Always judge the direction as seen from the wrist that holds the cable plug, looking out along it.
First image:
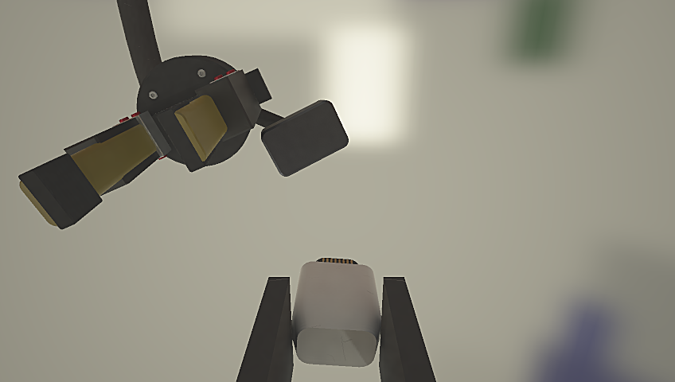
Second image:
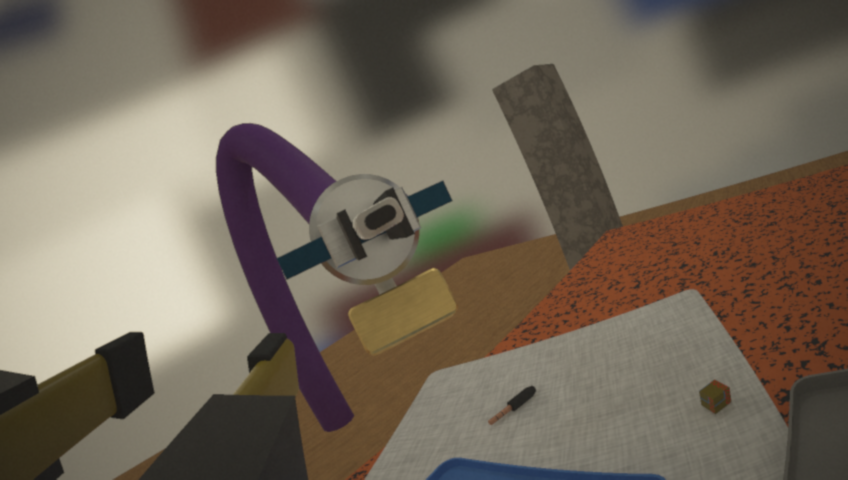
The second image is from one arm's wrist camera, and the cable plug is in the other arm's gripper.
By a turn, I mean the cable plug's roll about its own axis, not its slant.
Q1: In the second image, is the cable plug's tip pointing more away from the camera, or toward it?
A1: Toward
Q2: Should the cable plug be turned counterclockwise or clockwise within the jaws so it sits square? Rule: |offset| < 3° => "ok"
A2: Counterclockwise
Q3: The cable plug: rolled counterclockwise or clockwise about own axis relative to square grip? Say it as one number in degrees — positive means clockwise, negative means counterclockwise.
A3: +4
